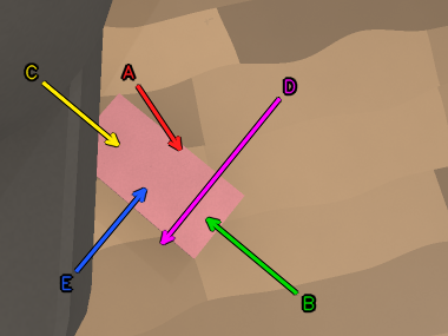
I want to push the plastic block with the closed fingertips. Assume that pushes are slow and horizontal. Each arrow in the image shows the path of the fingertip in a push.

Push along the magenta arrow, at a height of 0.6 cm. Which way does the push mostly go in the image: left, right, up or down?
down

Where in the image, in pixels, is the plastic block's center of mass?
(154, 176)

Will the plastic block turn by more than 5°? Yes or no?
Yes
